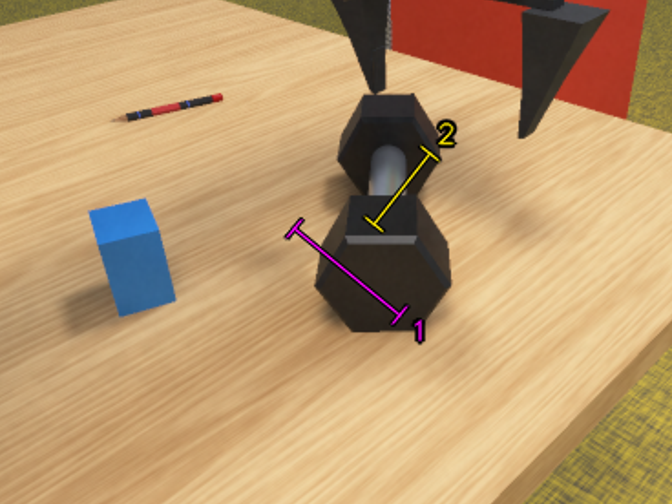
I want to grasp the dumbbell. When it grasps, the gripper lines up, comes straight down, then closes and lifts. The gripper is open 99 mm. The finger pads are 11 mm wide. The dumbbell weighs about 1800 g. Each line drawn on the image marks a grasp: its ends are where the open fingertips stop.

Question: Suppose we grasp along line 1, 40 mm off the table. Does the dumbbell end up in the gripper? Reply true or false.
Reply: false
